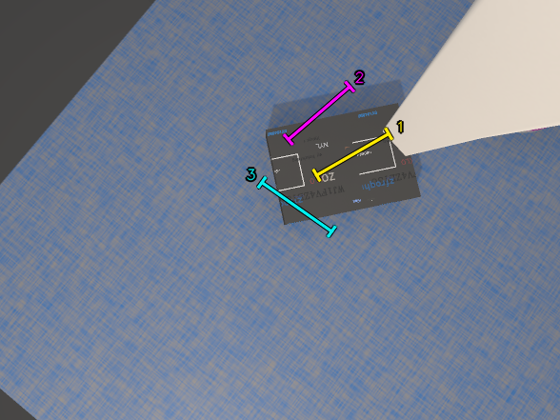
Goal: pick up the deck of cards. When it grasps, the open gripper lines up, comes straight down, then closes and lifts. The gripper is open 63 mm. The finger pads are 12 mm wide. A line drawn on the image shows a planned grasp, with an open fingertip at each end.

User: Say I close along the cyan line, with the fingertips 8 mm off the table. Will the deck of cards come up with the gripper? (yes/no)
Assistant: no
